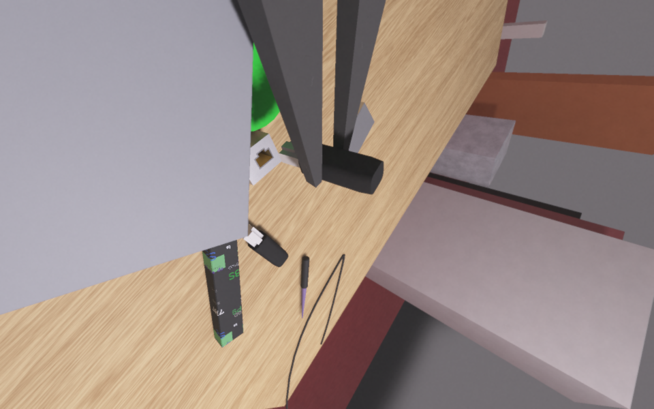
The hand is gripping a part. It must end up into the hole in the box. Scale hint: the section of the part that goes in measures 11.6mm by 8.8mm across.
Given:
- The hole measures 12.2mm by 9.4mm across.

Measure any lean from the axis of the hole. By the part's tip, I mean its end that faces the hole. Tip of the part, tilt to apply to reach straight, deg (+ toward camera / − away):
-11°
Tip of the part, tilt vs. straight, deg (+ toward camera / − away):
11°
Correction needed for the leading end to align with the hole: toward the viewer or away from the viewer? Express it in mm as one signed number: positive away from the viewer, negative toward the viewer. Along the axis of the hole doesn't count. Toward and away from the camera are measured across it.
11.9
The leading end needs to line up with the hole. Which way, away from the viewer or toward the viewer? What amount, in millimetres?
11.9 mm away
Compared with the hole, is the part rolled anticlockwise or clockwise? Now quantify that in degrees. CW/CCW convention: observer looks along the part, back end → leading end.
0°
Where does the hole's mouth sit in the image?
(264, 158)
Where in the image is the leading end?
(286, 151)
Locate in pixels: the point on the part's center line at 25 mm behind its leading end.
(322, 162)
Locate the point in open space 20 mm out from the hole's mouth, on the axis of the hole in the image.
(283, 165)
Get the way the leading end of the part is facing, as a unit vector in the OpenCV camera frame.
[-0.85, -0.32, 0.42]
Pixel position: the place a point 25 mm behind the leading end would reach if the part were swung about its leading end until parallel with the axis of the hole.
(317, 161)
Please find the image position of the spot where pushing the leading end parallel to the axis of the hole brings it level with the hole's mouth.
(254, 140)
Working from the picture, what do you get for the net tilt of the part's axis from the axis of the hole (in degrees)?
11
